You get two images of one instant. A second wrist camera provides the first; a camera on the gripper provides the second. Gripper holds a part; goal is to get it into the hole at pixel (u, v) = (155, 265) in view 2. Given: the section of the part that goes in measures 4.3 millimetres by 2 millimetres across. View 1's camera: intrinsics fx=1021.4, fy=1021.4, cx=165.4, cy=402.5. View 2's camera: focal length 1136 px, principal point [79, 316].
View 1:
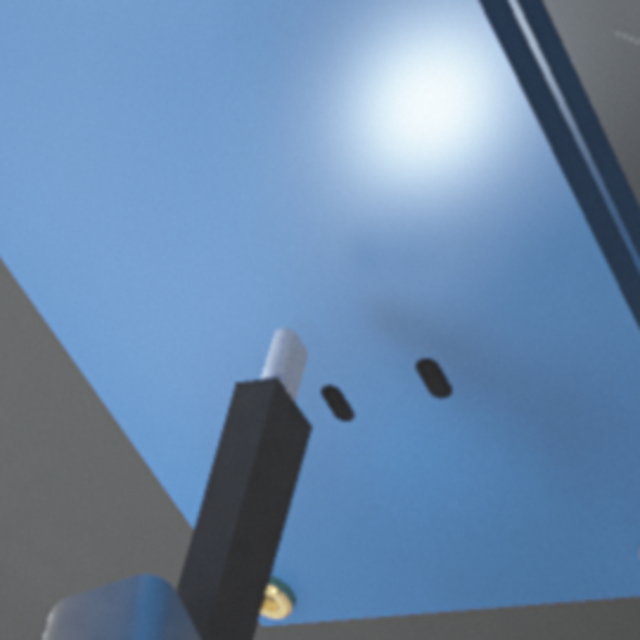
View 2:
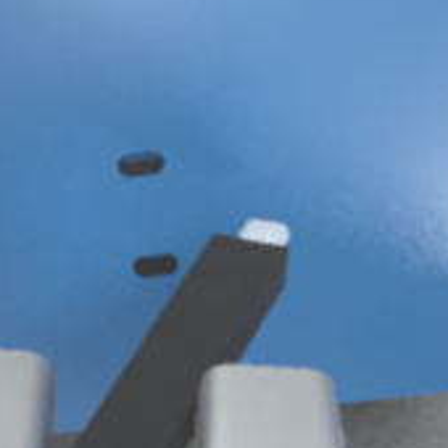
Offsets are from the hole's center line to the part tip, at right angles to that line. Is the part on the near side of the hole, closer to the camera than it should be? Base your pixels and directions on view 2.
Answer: Yes
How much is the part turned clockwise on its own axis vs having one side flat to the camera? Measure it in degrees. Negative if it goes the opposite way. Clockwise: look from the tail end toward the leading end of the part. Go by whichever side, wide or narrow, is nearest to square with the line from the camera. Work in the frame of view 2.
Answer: -24
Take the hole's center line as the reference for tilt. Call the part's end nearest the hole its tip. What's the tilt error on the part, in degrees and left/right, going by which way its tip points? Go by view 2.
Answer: 18° right
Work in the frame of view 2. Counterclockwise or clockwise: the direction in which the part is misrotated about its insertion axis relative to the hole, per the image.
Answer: clockwise
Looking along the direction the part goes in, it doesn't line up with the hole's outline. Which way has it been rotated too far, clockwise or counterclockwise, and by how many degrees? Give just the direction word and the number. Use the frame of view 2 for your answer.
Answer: clockwise 12
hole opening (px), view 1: [434, 378]
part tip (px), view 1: [292, 342]
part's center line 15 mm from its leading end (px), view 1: [253, 481]
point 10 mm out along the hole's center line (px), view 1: [400, 442]
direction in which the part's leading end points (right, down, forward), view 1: [0.28, -0.80, 0.54]
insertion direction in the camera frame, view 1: [0.47, -0.58, 0.66]
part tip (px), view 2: [267, 230]
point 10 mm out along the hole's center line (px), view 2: [154, 303]
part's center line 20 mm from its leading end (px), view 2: [209, 322]
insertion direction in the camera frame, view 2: [0.07, -0.42, 0.91]
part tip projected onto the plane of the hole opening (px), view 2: [260, 202]
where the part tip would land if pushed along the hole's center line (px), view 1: [326, 294]
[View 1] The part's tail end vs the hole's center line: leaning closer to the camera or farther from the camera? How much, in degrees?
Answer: 10° farther
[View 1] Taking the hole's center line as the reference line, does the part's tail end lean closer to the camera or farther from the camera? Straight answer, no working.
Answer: farther
